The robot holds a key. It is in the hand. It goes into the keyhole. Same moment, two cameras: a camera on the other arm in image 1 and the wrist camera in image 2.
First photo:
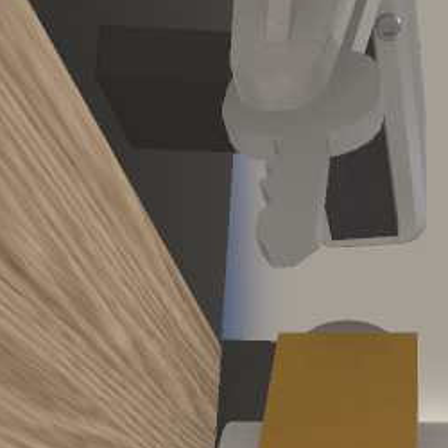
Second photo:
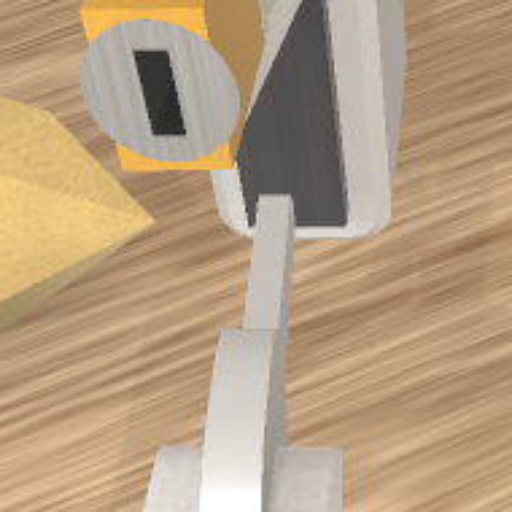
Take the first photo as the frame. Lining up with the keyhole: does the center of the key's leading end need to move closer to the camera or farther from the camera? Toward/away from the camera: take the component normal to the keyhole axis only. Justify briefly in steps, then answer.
The first photo: tip at (280, 258), keyhole at (351, 365)
The second photo: tip at (279, 212), keyhole at (160, 94)
Let g be the gap along the axis, d the offset away from the first photo's camera, and s the offset to the right in the first photo
s ≈ -9.7 mm
In the first photo it looks 11.5 mm out along the axis: 0.7 g - 0.72 d - 0.05 s = 11.5
In the second photo it looks 5.6 mm out along the axis: 0.57 g + 0.52 d - 0.64 s = 5.6
Solving: g = 6.8 mm, d = -8.7 mm
Answer: Farther
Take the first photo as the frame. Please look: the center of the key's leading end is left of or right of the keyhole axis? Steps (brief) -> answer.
Tip at (280, 258), keyhole at (351, 365)
Gap along the axis ≈ 6.8 mm
Pushed straight in, it lands at (273, 296)
Its miss has a component of 86.1 px left
Scale that way ≈ 8.85 px/mm
Offset = 86.1 / 8.85 = 9.7 mm
Answer: Left
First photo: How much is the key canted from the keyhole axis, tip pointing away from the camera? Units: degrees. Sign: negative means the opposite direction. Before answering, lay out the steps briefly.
Tip at (280, 258)
30 mm back along its center line: (303, 114)
If it were straight, that would be at (305, 127)
The difference has a component of 12.1 px closer to the camera
At about 6.83 px/mm, that's 12.1 / 6.83 = 1.8 mm
Its back end leans asin(1.8 / 30) = 3° that way, so its tip points farther from the camera
Answer: 3
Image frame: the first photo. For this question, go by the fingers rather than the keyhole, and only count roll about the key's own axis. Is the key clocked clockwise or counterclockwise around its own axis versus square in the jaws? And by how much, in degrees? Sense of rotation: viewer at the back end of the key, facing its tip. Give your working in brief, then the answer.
Across its tip, its midline runs from (270, 259) to (291, 257)
Square in the fingers, that would run from (270, 259) to (291, 257)
So it's rolled about 0°
Answer: 0 degrees
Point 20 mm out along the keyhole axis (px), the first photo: (359, 263)
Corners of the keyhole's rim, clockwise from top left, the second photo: (132, 49), (168, 49), (186, 136), (153, 136)
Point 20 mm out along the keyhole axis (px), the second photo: (112, 235)
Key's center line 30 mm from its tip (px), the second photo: (253, 464)
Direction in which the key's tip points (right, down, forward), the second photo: [-0.02, -0.76, 0.65]
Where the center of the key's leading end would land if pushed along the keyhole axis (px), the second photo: (288, 168)
